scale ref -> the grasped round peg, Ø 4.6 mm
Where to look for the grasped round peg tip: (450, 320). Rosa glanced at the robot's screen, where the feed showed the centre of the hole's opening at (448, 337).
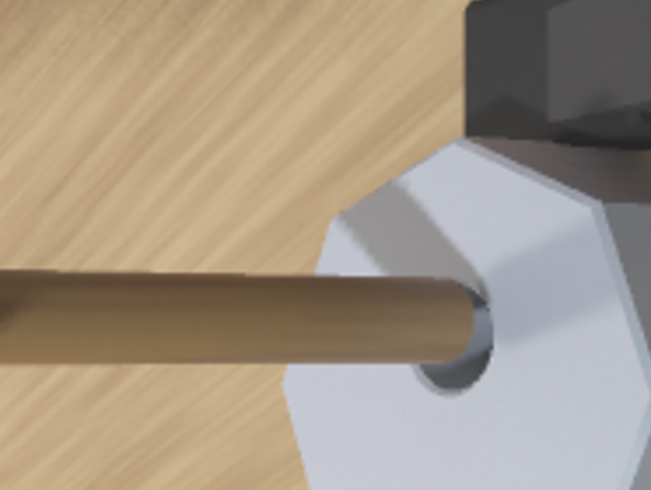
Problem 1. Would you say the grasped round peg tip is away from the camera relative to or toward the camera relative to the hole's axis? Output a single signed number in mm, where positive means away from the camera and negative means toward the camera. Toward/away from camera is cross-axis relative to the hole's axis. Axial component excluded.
-1.5

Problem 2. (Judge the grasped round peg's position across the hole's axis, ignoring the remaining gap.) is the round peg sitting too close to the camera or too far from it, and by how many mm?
too close to the camera, 1.5 mm

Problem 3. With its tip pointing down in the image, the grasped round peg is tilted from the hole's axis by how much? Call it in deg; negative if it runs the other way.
0
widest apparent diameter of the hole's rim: 107 px
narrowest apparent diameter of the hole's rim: 80 px
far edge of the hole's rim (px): (409, 336)
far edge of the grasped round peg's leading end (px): (427, 320)
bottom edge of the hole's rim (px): (447, 390)
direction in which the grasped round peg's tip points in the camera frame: [0.88, -0.01, 0.48]
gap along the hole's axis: 1.4 mm
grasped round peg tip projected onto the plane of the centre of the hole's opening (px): (470, 320)
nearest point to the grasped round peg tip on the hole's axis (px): (429, 337)
